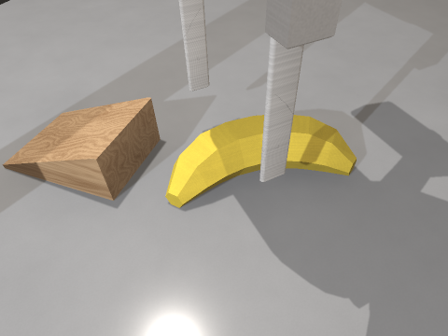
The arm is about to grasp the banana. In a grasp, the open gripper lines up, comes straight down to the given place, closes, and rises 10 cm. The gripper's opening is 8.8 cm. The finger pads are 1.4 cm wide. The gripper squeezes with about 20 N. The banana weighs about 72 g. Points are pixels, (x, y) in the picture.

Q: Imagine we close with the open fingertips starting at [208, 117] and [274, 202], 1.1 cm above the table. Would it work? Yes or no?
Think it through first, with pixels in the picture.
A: Way in: clear.
The fingers overlap it by 2.0 cm from their tips.
Width at the pads: 3.6 cm
Once gripped, the pads press on it head-on.
Weight: about 72 g
Center of mass: [258, 150], 1.5 cm horizontally from the middle of where it's gripped
The pads can hold that.
Answer: Yes
